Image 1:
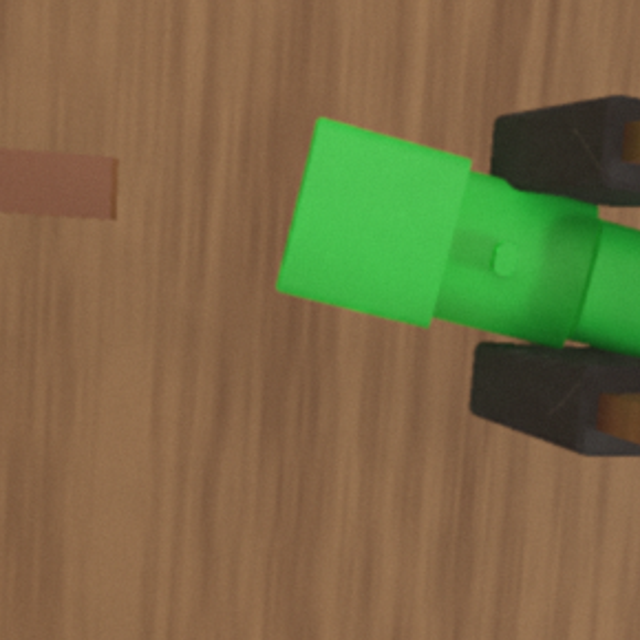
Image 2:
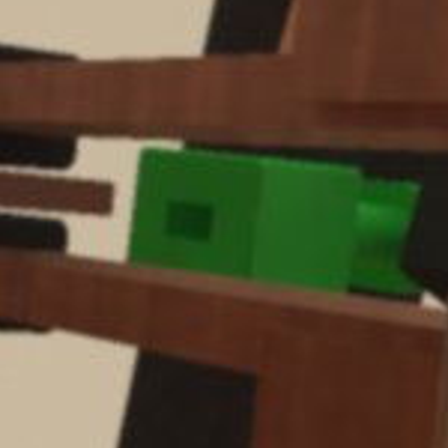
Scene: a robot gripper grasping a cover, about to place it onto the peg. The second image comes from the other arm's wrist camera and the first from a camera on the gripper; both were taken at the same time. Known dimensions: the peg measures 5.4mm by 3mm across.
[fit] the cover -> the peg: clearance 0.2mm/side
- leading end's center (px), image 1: [299, 204]
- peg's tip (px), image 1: [114, 189]
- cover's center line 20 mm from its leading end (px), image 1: [509, 259]
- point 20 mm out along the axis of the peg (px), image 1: [346, 206]
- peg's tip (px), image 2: [88, 197]
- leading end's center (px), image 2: [188, 221]
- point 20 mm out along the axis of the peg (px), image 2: [214, 208]
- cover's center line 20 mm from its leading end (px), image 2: [330, 231]
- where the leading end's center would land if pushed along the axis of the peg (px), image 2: [87, 212]
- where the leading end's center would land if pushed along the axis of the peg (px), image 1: [117, 190]
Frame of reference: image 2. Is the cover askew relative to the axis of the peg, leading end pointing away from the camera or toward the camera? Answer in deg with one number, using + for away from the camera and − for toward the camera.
11
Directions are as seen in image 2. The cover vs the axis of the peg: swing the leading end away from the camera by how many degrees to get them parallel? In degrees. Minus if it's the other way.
-11
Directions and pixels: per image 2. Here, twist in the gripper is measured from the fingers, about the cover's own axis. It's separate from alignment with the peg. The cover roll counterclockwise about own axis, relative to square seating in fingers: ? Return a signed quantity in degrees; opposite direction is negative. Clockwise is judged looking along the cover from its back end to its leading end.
2
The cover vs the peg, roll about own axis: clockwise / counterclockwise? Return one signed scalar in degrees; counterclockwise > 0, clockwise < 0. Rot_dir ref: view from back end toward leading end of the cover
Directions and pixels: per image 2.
2
